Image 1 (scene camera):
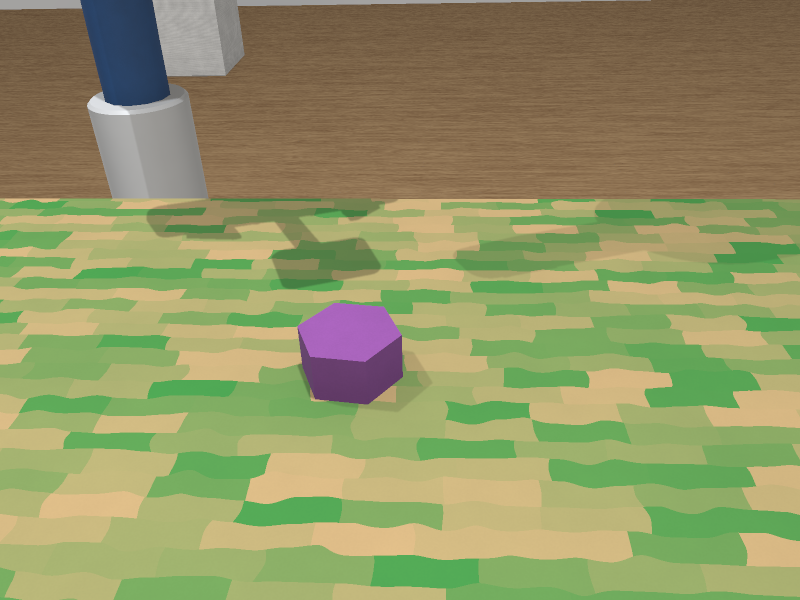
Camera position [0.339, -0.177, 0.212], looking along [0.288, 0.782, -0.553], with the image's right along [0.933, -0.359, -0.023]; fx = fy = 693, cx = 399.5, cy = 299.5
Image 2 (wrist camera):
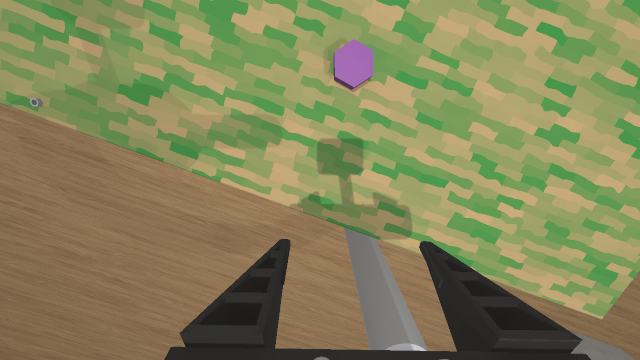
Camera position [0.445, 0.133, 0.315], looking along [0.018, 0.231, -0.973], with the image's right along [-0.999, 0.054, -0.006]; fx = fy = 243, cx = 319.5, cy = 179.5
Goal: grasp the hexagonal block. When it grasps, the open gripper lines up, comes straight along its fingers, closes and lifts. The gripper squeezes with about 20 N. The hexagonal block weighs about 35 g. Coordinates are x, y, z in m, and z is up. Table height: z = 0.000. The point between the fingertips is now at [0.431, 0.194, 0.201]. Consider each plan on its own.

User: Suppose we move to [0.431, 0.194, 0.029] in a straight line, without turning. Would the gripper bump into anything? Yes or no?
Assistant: No

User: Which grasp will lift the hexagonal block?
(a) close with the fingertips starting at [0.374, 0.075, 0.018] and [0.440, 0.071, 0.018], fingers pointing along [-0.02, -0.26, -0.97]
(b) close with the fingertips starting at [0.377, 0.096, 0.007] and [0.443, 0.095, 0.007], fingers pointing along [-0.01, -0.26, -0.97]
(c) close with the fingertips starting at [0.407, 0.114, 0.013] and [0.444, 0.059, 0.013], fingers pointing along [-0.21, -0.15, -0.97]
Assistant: (a)

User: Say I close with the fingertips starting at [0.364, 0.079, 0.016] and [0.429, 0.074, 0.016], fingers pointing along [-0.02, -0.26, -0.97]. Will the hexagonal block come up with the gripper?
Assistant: Yes

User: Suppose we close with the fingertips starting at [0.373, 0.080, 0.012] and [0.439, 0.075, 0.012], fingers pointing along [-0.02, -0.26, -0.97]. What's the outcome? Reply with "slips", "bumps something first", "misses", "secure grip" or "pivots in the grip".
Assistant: secure grip

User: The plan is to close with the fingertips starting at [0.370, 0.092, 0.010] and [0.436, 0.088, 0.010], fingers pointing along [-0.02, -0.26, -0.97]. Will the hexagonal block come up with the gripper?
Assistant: No

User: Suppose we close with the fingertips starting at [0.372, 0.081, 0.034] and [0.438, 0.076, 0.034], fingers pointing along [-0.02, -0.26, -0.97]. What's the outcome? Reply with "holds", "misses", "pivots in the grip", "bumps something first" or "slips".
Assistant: misses

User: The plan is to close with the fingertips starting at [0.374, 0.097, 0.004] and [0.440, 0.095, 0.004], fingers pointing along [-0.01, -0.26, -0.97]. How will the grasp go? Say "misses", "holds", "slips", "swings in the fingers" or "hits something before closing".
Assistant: slips

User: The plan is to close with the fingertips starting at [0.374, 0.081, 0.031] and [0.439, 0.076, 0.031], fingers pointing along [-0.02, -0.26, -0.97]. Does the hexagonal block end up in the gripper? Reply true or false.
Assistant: false

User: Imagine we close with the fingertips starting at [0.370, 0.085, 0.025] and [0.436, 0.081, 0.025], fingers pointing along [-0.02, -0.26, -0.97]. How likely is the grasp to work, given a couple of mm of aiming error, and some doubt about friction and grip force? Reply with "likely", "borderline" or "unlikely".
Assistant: borderline
